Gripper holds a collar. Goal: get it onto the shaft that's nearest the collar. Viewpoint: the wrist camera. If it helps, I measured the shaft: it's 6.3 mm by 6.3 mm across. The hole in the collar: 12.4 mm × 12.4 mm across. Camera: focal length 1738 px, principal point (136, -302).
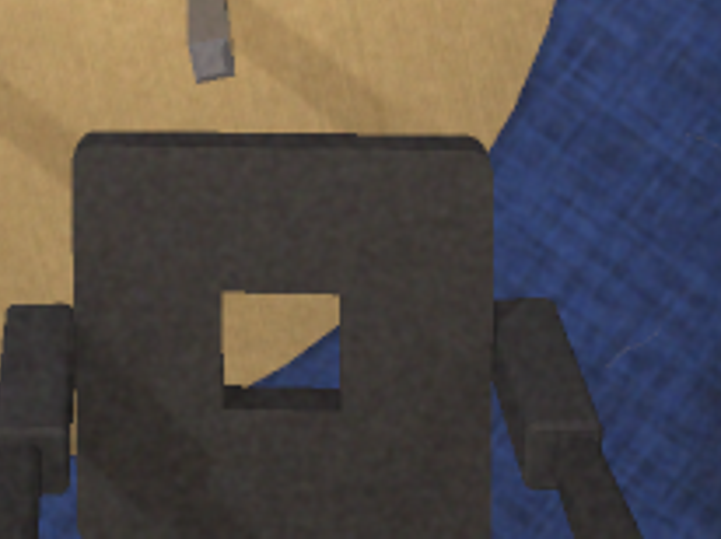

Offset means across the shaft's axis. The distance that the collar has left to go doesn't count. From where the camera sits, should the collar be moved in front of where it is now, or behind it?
in front
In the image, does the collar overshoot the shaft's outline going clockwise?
Yes.
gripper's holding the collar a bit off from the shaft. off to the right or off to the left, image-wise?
to the right
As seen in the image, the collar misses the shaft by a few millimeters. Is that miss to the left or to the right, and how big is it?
To the right, 5.6 mm
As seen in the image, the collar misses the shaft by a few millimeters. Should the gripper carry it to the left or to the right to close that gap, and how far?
To the left, 5.6 mm
